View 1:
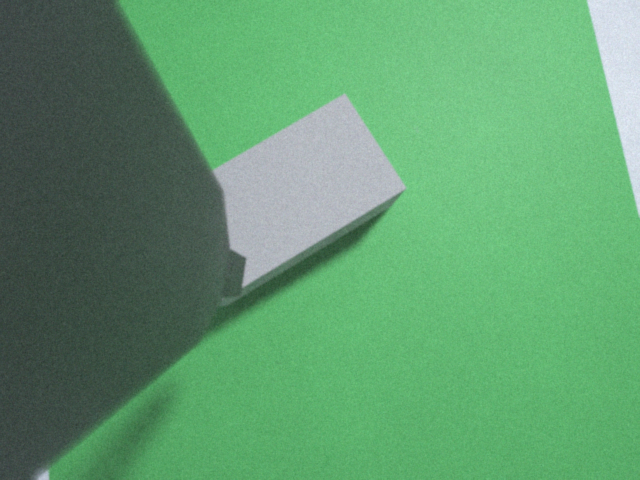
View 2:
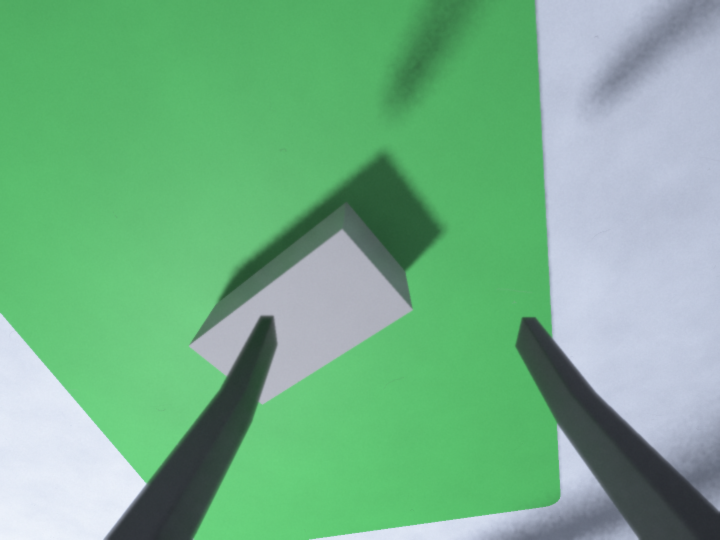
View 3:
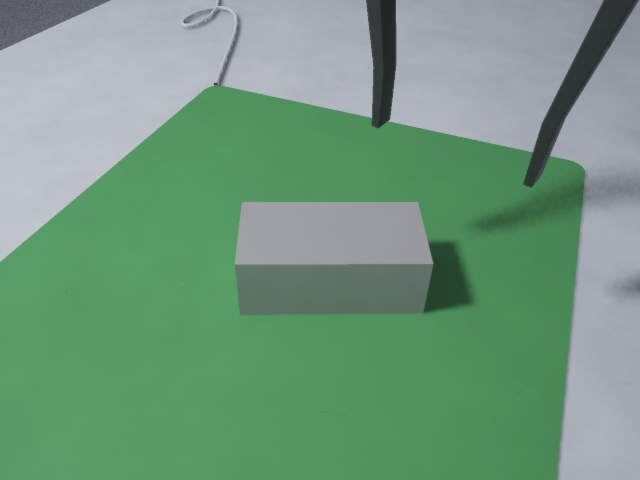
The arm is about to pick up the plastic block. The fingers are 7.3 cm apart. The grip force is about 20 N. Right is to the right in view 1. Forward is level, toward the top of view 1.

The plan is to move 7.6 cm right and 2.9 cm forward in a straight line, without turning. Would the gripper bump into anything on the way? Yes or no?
No
